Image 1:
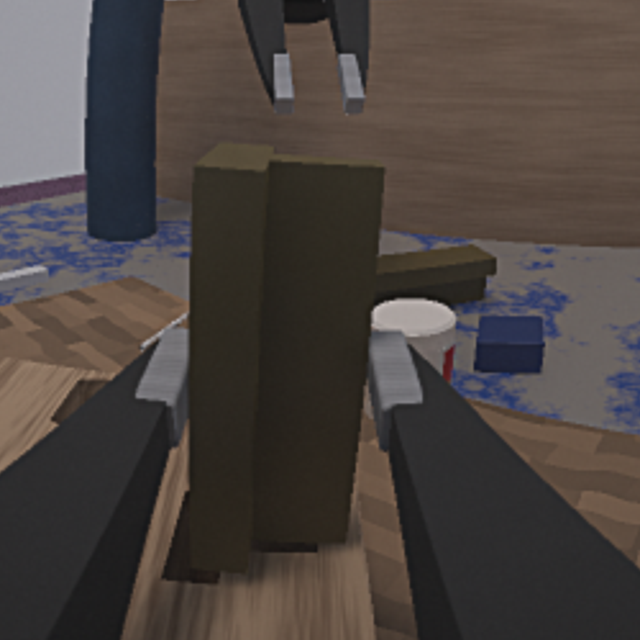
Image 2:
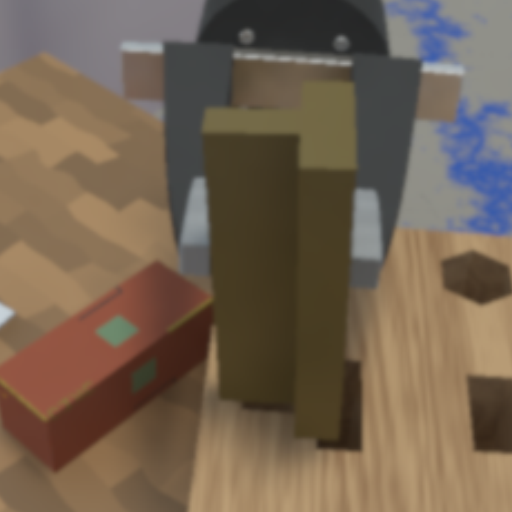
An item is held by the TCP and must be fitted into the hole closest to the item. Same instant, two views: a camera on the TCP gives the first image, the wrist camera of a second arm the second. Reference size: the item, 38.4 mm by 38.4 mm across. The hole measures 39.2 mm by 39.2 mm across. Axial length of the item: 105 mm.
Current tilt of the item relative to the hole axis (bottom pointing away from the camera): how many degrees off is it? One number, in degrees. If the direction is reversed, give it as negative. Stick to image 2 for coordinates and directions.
1.2
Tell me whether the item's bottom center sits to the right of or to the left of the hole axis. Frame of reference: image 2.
left
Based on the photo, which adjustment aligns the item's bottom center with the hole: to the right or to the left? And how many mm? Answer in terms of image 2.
right, 7.8 mm
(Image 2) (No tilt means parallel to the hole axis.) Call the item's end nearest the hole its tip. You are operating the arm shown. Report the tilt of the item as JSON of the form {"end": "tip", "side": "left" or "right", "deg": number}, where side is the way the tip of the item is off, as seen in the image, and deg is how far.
{"end": "tip", "side": "right", "deg": 3.4}
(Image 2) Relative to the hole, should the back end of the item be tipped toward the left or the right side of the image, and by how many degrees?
Toward the right side, 3.4 degrees
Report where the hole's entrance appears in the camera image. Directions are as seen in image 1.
(244, 537)
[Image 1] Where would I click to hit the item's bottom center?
(273, 528)
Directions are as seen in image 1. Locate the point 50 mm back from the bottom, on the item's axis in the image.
(282, 379)
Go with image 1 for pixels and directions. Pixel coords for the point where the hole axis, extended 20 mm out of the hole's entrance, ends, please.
(241, 486)
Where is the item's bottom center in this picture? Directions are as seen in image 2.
(279, 390)
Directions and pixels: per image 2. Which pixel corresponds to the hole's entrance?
(302, 400)
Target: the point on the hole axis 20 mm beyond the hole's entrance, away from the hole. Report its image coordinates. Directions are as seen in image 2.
(307, 358)
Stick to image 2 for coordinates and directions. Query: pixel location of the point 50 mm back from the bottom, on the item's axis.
(280, 277)
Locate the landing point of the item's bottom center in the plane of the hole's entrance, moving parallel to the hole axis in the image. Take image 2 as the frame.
(278, 398)
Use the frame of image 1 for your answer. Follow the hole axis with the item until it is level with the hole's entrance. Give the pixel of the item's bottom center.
(273, 538)
